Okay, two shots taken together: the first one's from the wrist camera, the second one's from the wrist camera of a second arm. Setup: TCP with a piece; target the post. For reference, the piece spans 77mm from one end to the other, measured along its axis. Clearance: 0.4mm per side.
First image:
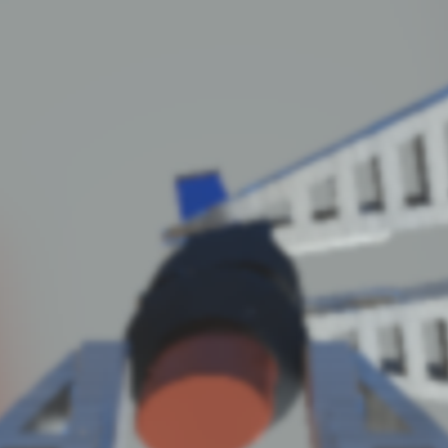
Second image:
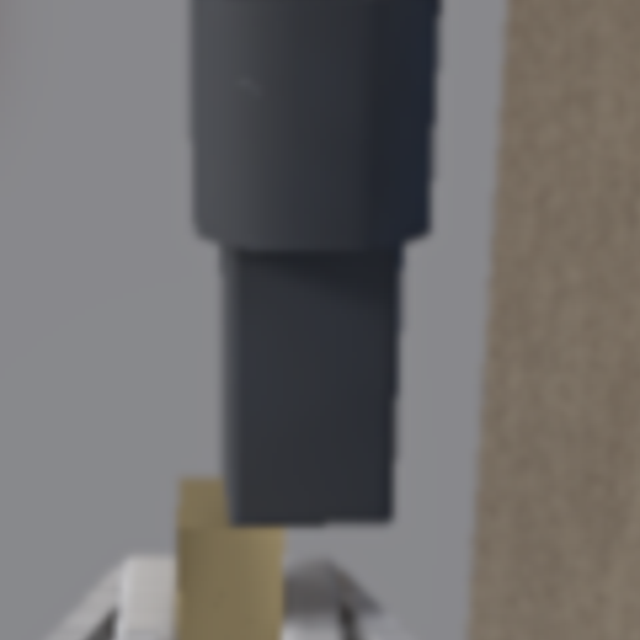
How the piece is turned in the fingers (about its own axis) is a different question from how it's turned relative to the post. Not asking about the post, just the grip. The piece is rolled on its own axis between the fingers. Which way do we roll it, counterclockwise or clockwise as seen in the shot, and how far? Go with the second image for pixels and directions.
Clockwise, 13°
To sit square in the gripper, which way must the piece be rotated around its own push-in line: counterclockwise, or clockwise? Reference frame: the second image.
It must be rotated clockwise, by 13 degrees.
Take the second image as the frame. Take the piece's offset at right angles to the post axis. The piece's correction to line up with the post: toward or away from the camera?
Away
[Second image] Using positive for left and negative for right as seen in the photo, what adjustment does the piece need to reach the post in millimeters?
+6.8 mm
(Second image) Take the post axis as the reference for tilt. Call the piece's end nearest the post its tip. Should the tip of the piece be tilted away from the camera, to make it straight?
Yes
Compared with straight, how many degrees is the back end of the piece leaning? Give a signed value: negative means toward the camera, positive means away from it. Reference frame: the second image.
+7°
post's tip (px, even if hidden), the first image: [229, 306]
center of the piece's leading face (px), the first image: [236, 267]
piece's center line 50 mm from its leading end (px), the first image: [217, 351]
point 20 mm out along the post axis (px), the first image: [237, 335]
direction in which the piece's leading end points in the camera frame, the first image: [0.05, -0.28, 0.96]
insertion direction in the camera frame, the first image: [-0.07, -0.26, 0.96]
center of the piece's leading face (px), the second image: [304, 497]
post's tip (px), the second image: [230, 502]
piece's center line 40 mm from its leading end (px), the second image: [311, 27]
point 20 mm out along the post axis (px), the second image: [230, 295]
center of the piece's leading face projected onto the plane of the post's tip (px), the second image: [304, 513]
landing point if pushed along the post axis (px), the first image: [235, 265]
